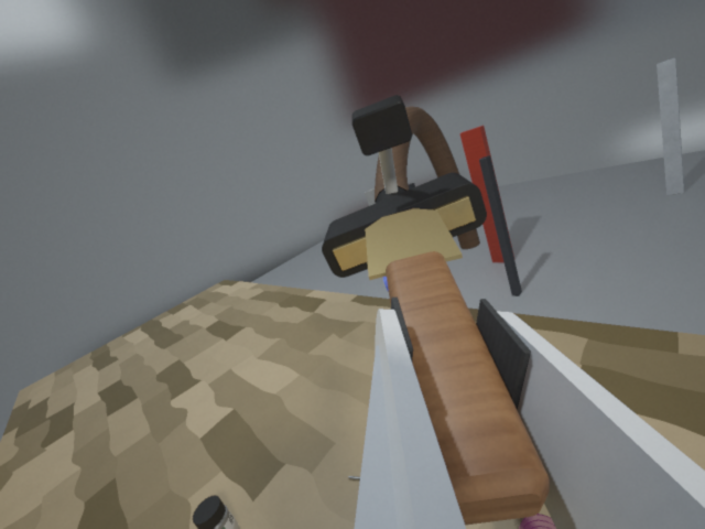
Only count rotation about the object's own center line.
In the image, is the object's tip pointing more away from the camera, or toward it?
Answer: away
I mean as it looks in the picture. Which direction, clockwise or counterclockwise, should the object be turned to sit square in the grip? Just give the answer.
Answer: clockwise
